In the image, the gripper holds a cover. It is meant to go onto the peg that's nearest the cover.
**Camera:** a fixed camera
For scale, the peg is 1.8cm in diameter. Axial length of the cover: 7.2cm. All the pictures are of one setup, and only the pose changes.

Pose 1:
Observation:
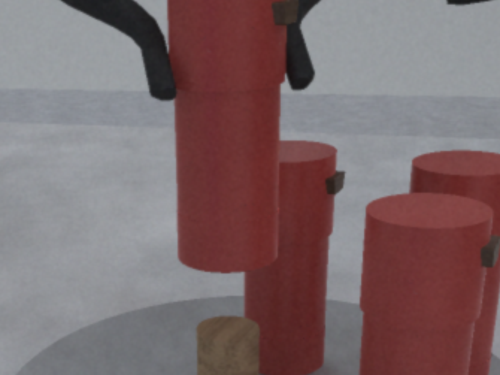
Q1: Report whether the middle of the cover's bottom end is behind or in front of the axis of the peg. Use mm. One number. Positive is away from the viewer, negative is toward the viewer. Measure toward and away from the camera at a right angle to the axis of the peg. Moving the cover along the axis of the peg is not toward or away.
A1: 0.0

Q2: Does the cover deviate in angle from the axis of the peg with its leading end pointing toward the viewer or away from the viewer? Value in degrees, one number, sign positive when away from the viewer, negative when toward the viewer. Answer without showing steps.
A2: 0.0
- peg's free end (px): (227, 328)
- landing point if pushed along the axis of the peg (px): (227, 328)
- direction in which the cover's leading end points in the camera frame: [0.06, 0.90, 0.43]

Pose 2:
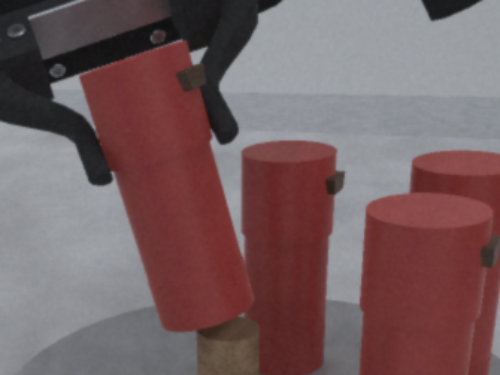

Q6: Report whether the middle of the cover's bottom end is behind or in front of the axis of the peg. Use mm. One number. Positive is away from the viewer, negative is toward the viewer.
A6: -0.7

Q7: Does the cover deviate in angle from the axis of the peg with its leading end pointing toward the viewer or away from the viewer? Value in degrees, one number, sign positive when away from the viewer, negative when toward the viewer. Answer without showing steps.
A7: -4.6
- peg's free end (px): (227, 328)
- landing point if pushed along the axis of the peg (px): (207, 329)
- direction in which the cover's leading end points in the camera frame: [0.30, 0.90, 0.32]

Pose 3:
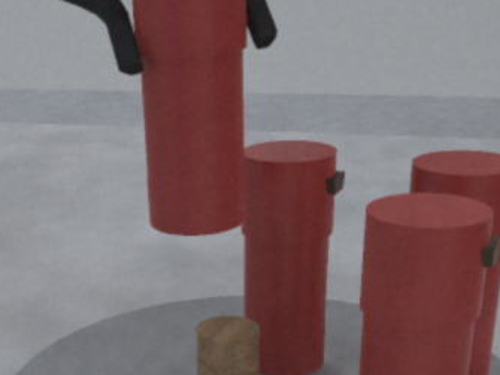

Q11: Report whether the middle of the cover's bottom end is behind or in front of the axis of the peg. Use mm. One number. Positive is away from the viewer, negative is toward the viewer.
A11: 11.3

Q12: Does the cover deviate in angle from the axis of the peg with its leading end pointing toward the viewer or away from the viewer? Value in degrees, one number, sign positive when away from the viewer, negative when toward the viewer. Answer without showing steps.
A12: 0.5
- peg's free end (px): (227, 328)
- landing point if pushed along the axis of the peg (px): (199, 313)
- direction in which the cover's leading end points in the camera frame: [0.07, 0.89, 0.44]
